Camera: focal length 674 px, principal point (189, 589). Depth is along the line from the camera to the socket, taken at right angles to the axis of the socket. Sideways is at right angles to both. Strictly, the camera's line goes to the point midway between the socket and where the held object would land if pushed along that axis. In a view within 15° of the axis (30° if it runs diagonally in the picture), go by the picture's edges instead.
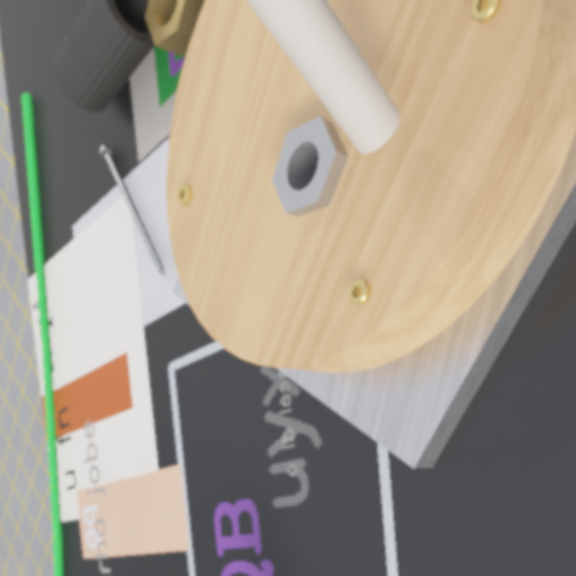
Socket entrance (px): (302, 166)
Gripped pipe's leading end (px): (378, 131)
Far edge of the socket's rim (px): (289, 160)
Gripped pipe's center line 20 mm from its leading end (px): (301, 21)
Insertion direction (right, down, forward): [0.79, -0.13, 0.60]
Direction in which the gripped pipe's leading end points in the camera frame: [0.70, 0.30, 0.65]
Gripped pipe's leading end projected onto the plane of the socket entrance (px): (390, 136)

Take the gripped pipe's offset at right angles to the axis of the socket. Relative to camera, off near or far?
Near

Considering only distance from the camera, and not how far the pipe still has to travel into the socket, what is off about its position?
It is too close to the camera

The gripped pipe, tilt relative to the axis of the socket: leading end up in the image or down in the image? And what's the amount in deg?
Down, 22°

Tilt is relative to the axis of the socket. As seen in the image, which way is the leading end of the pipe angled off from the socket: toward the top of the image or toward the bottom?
bottom
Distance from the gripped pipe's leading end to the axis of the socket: 19 mm
